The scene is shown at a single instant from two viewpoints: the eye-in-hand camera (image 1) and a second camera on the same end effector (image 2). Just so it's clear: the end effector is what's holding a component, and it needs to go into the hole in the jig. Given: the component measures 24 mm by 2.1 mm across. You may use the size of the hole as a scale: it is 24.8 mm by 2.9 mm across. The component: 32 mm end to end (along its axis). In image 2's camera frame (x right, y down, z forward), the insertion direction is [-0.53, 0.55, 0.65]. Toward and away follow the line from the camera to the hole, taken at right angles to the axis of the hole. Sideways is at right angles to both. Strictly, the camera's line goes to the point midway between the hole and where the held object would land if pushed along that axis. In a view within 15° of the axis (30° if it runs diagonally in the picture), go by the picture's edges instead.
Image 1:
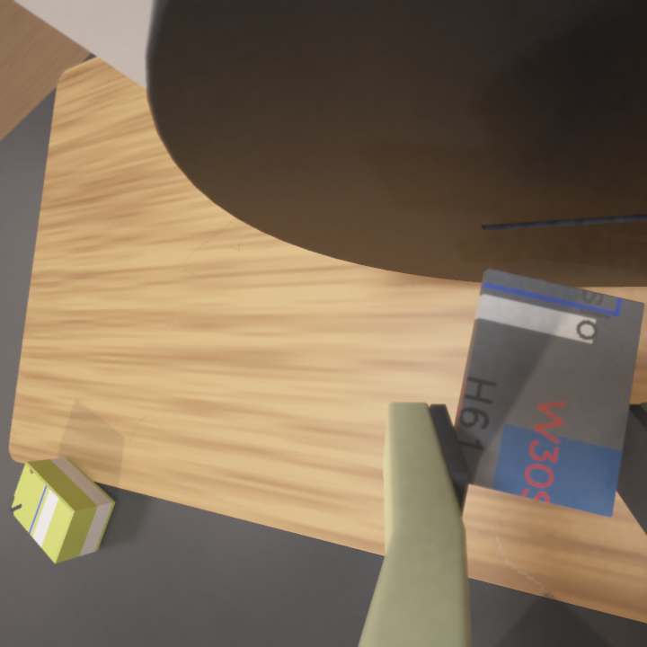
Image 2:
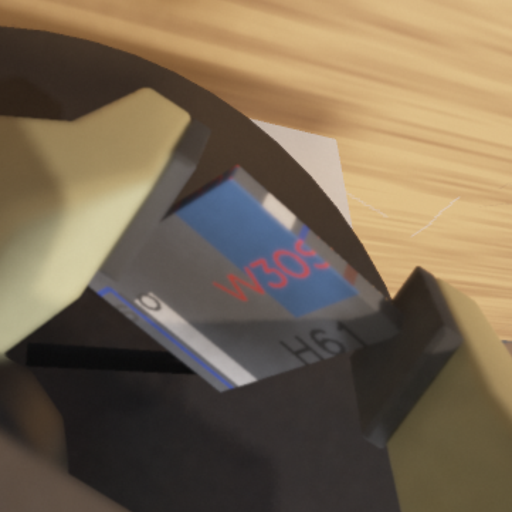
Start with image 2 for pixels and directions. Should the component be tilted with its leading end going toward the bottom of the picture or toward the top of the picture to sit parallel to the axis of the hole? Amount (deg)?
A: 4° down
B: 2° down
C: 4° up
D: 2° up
A

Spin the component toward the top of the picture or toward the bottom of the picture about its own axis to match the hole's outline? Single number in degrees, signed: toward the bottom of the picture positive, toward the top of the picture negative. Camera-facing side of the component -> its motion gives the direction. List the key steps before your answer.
Across its leading end, its midline runs from (78, 268) to (222, 384)
Matched to the hole, that would run from (62, 317) to (231, 337)
So it's rolled about 30° toward the top of the picture
Final answer: 30

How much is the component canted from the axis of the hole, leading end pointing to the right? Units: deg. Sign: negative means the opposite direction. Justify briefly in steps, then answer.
Leading end at (152, 328)
30 mm back along its center line: (309, 256)
If it were straight, that would be at (281, 227)
The difference has a component of 31.0 px to the right
At about 8.87 px/mm, that's 31.0 / 8.87 = 3.5 mm
Its back end leans asin(3.5 / 30) = 7° that way, so its leading end points to the left
Final answer: -7

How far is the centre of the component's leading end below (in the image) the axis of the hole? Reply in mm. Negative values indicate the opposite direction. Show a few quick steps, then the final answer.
Leading end at (152, 328), hole at (120, 359)
Gap along the axis ≈ 9.8 mm
Pushed straight in, it lands at (121, 352)
Its miss has a component of 6.8 px toward the top of the picture
Scale that way ≈ 7.7 px/mm
Offset = 6.8 / 7.7 = 0.9 mm
Final answer: -0.9
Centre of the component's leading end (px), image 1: (563, 286)
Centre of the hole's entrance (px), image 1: (565, 222)
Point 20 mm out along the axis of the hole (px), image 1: (560, 352)
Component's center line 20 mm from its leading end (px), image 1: (540, 415)
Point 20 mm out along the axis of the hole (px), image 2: (190, 306)
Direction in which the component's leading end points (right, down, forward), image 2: [-0.62, 0.45, 0.64]
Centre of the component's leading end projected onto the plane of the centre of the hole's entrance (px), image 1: (565, 224)

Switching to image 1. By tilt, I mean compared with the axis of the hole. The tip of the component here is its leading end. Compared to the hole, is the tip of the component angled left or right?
Right.

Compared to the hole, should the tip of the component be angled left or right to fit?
Left.
